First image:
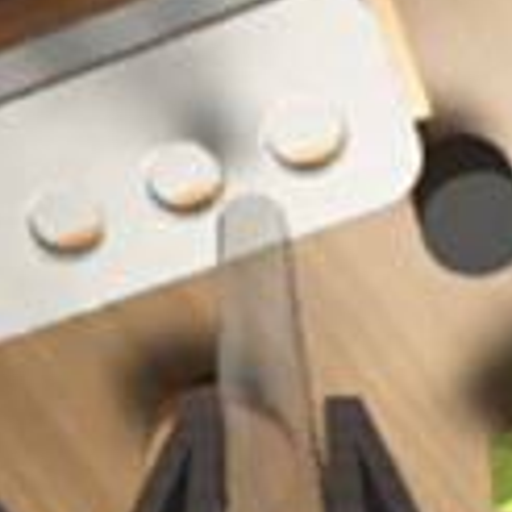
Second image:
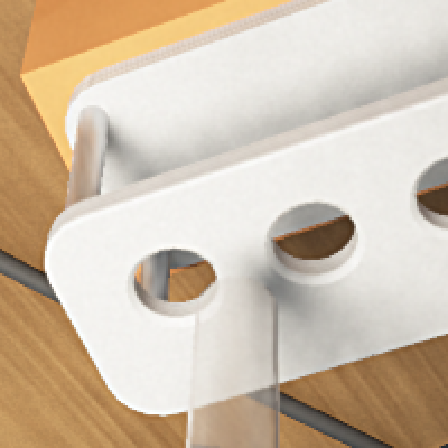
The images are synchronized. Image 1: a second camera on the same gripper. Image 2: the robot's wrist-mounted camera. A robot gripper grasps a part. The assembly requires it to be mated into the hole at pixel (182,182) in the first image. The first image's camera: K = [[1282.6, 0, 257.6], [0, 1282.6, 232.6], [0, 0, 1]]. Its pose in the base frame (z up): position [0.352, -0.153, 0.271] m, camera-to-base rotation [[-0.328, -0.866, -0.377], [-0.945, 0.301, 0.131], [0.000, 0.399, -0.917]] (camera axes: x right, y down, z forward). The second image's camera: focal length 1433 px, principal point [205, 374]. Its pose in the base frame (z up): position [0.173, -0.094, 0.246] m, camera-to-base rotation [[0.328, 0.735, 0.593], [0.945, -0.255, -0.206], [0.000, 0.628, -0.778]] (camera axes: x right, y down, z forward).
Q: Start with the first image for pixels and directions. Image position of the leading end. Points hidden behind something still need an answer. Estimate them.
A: [252, 223]

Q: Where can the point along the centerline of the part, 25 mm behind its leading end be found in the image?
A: [258, 301]

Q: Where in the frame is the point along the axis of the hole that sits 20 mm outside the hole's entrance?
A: [175, 231]

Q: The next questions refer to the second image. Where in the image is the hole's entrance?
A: [315, 243]

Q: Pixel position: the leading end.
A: [237, 306]

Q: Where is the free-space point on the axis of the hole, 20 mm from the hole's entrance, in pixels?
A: [324, 329]

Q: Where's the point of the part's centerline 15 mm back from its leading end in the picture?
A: [234, 375]

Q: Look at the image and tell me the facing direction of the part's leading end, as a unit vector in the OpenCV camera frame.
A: [0.04, -0.61, 0.79]

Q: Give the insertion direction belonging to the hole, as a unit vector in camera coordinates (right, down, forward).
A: [0.00, -0.63, 0.78]

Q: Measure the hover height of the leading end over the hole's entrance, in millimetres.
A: 15.8

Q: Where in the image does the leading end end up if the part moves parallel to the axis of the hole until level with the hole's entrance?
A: [235, 240]

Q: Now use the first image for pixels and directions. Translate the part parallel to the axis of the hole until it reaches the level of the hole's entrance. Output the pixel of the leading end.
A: [252, 185]

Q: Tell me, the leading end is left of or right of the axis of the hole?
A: Right

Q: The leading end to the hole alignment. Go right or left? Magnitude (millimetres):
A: 11.3 mm left

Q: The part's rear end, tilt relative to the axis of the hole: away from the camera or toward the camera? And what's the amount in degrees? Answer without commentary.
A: 1.3° away

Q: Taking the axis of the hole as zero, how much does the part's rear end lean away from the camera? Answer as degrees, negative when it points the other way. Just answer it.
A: 1.3

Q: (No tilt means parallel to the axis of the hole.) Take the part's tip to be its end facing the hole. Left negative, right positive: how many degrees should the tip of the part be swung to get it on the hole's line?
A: 2.2°

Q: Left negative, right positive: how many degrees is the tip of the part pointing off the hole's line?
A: -2.2°

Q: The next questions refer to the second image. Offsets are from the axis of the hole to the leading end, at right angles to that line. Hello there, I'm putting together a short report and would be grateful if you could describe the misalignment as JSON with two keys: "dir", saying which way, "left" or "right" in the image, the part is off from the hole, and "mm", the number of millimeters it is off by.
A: {"dir": "left", "mm": 11.2}

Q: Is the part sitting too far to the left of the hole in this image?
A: Yes
